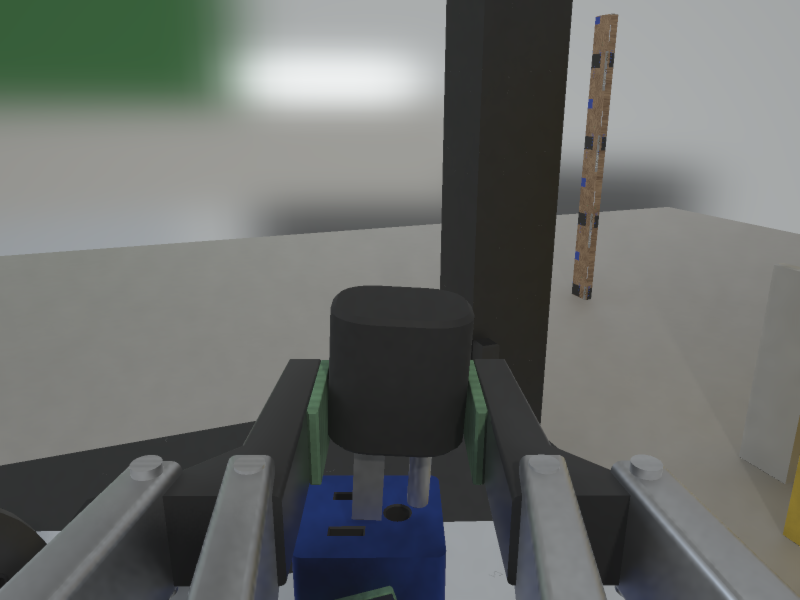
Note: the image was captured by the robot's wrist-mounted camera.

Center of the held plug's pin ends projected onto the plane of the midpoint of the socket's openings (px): (391, 514)
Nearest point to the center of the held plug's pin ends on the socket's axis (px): (371, 500)
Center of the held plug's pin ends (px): (391, 502)
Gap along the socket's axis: 3.2 mm
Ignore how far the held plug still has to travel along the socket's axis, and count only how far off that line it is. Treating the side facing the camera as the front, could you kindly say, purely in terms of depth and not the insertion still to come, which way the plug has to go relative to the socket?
Toward the back
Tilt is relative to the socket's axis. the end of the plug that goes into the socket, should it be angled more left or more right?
right
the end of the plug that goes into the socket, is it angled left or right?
left
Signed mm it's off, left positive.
-4.4 mm
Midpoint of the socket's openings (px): (371, 512)
